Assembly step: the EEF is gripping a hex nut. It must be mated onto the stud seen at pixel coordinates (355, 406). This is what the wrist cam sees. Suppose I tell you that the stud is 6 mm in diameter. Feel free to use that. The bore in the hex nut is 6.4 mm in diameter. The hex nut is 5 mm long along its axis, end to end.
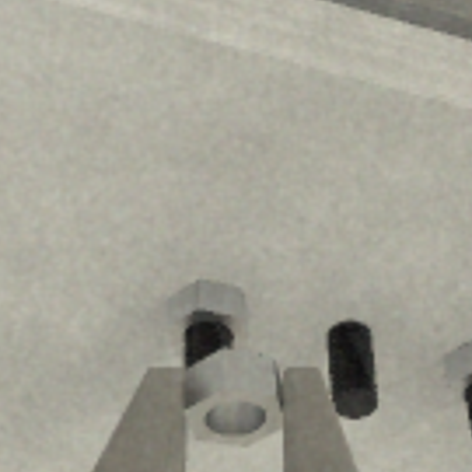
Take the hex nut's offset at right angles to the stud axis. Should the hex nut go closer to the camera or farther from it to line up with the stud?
Farther
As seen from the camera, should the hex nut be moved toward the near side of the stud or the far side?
far
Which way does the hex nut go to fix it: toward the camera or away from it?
Away from the camera, 21 mm.
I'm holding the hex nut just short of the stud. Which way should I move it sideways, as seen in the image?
Right.
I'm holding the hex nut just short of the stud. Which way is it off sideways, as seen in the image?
Left.
